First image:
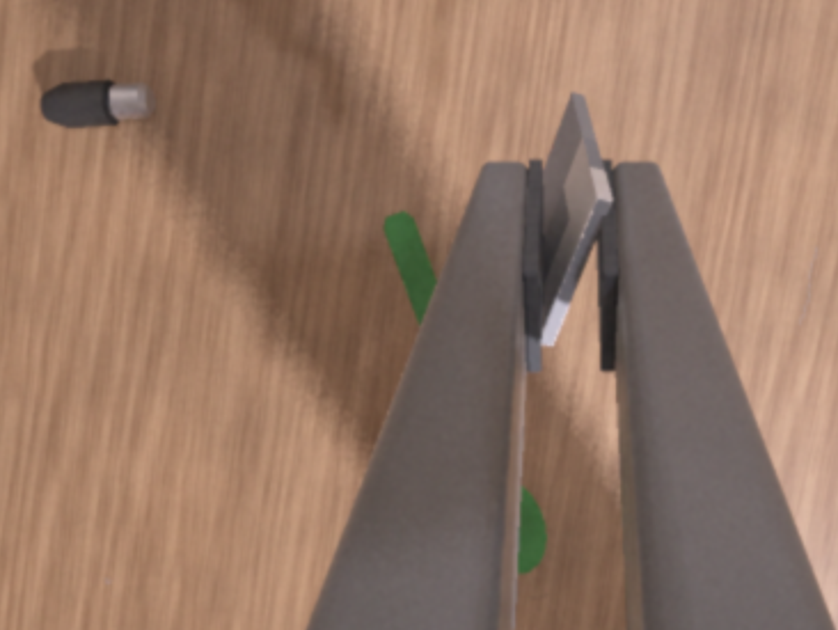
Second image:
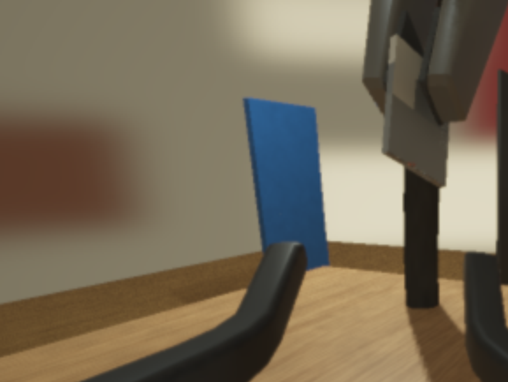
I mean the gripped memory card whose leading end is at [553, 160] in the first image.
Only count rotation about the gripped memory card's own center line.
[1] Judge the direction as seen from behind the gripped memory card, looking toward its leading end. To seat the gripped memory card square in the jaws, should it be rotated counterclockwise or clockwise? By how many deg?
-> counterclockwise, 19°
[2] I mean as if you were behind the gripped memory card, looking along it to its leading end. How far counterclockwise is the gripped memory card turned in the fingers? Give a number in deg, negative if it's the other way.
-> -19
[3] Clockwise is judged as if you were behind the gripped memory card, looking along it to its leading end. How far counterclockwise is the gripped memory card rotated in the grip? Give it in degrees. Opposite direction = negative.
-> -19
